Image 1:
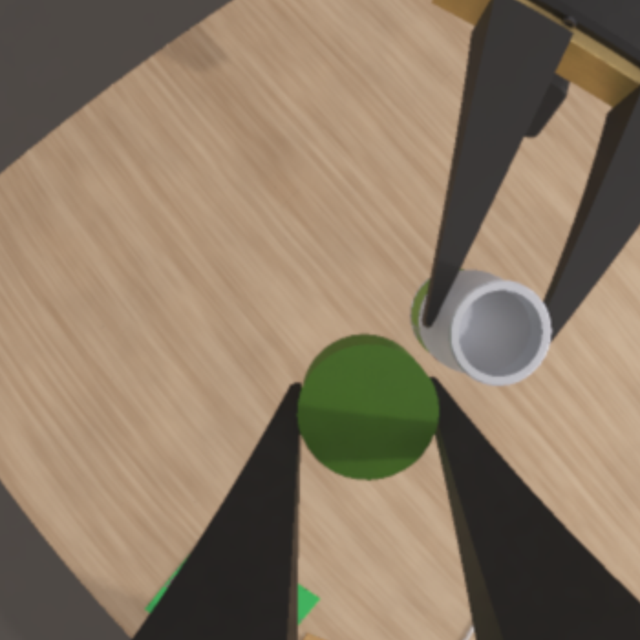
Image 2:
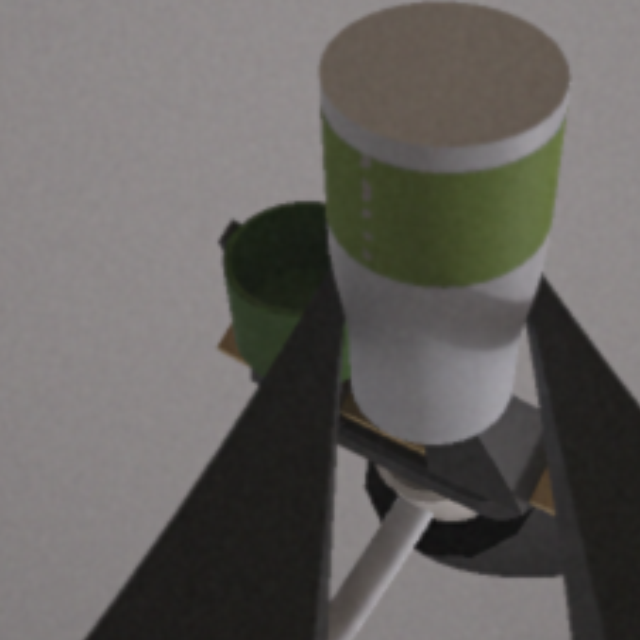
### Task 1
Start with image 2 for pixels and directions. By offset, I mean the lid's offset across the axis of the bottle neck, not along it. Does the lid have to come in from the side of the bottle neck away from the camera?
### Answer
Yes
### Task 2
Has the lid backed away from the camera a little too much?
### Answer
Yes
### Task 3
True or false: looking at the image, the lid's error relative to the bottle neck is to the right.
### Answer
False
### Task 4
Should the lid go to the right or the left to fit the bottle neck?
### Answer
It should go to the right.
